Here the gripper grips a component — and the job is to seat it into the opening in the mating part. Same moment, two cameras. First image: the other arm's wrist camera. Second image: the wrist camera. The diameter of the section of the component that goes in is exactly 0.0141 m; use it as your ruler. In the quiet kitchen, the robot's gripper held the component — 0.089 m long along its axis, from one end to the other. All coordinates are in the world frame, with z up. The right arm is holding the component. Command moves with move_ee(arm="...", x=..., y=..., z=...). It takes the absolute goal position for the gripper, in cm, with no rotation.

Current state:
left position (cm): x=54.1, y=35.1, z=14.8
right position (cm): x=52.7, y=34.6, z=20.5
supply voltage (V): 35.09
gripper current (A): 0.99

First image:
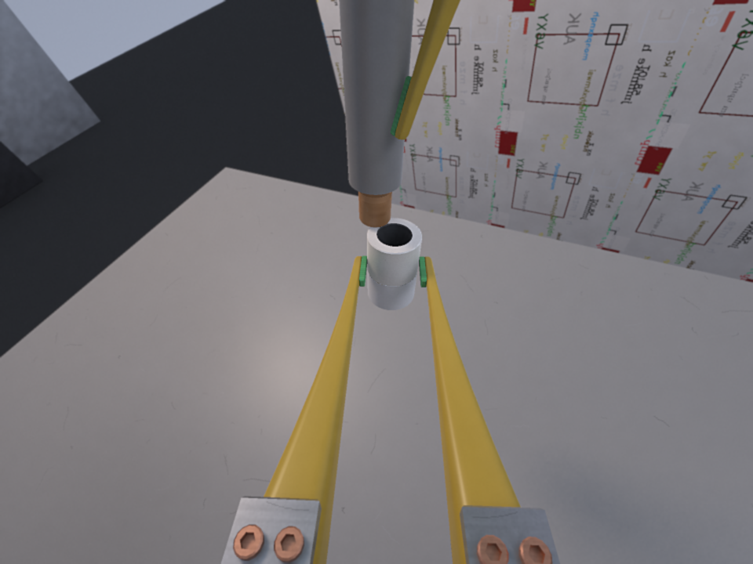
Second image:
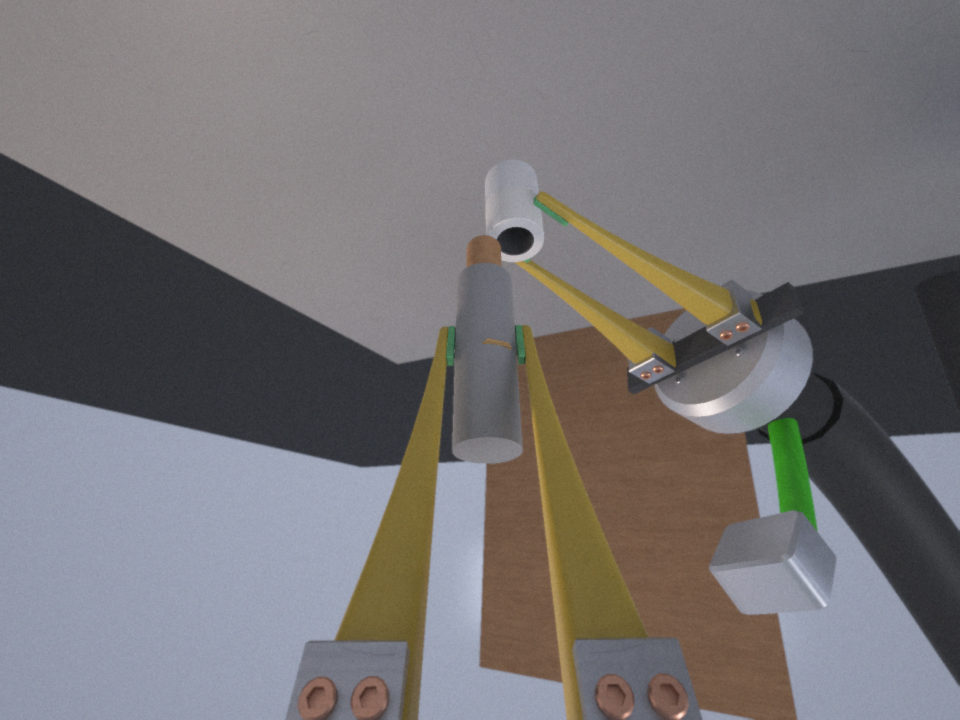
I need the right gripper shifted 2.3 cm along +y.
move_ee(arm="right", x=52.7, y=36.9, z=20.5)
